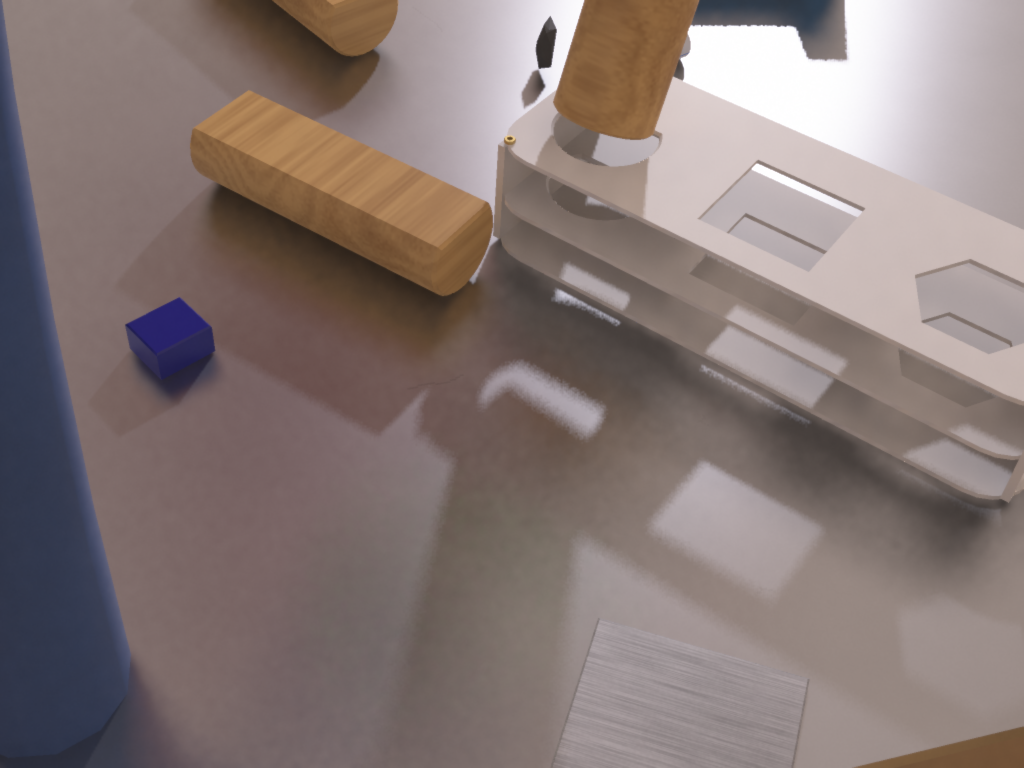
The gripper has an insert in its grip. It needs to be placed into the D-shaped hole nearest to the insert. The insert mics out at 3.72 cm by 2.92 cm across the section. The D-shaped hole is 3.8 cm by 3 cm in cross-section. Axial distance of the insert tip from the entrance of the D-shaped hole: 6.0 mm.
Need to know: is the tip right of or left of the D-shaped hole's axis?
left

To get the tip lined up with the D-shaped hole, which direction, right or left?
right

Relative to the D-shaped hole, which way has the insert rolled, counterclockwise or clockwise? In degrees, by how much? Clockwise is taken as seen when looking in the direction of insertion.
clockwise, 3°

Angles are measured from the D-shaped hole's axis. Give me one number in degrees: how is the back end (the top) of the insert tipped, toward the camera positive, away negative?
-20°

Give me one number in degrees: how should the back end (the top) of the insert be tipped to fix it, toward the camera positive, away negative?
+20°
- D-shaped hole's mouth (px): [606, 131]
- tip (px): [602, 120]
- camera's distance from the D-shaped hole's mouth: 49.9 cm
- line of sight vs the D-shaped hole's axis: 54°
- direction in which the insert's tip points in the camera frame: [-0.27, 0.85, 0.45]
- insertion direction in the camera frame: [-0.05, 0.69, 0.72]
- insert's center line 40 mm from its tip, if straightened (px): [614, 20]
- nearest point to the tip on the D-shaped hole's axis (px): [608, 117]
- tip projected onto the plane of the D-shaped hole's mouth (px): [600, 133]
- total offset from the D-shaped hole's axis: 2.5 mm
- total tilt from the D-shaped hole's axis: 23°
